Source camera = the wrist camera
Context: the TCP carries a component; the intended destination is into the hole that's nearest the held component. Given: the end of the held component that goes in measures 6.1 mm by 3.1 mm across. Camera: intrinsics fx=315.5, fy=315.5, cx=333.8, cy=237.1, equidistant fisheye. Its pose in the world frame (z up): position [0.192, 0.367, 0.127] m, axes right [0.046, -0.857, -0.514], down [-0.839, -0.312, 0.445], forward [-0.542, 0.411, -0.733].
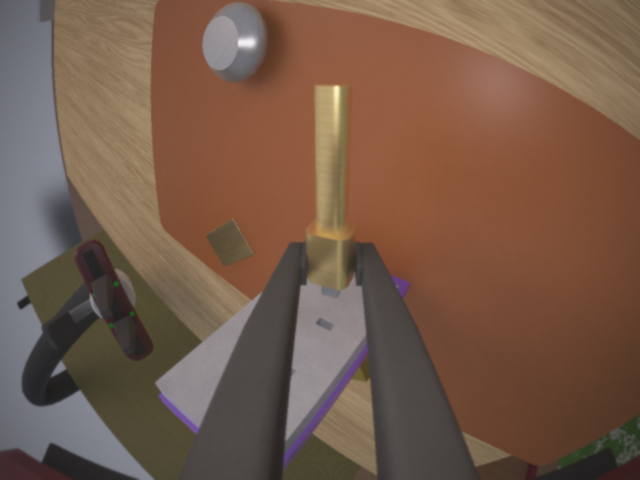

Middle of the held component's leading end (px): (331, 294)
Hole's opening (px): (325, 323)
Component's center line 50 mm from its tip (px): (332, 156)
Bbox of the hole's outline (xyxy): [315, 317, 335, 330]
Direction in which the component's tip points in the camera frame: [-0.01, 0.85, 0.53]
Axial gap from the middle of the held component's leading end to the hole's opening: 17.4 mm
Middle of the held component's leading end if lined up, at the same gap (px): (326, 291)
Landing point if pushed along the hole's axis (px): (329, 325)
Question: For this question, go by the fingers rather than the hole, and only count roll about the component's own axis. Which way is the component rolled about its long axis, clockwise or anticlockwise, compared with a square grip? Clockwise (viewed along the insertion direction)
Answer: Clockwise
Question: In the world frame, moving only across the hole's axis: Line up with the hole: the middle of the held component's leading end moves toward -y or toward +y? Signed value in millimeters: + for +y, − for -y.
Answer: 2.0
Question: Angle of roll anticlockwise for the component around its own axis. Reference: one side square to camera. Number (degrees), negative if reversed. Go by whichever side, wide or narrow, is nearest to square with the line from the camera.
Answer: -22.2
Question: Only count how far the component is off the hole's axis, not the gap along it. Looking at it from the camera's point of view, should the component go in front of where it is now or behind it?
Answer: behind
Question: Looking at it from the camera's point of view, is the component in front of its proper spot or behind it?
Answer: front
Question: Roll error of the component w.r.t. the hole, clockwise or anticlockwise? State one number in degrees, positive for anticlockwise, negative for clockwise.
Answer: 8.9
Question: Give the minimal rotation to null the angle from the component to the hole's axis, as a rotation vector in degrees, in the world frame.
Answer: [0, 0, -2]
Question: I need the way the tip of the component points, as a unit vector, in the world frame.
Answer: [-1.00, -0.04, 0.00]
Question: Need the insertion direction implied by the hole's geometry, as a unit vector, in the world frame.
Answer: [-1.00, 0.00, 0.00]
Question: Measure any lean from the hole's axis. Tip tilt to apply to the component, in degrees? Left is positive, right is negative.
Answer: +1.9°
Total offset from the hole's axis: 2.0 mm
